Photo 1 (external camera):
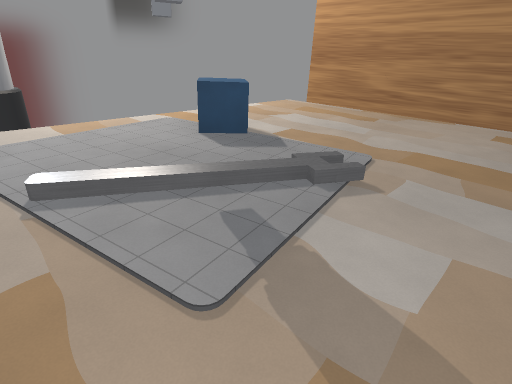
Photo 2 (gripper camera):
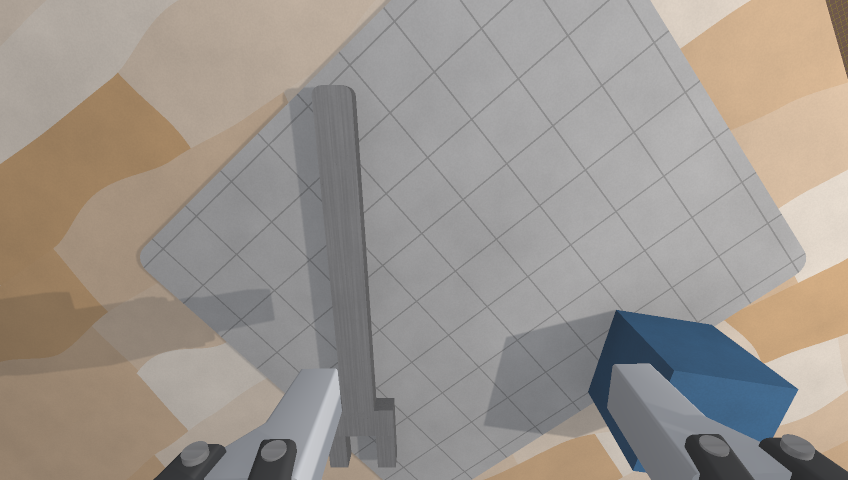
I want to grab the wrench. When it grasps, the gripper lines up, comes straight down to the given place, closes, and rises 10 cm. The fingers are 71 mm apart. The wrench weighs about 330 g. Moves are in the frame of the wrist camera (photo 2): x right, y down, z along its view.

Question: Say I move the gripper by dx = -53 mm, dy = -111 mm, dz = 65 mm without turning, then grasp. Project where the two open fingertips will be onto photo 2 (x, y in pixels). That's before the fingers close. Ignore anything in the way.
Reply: [247, 74] and [412, 69]

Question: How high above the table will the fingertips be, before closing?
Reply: 8 mm

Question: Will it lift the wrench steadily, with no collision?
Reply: No.

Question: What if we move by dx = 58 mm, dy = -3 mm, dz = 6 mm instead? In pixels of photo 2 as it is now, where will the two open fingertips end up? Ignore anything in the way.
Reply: [552, 372] and [811, 368]

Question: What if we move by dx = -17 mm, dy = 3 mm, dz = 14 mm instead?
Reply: [294, 383] and [531, 380]

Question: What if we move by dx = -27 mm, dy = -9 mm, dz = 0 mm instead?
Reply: [237, 358] and [505, 353]
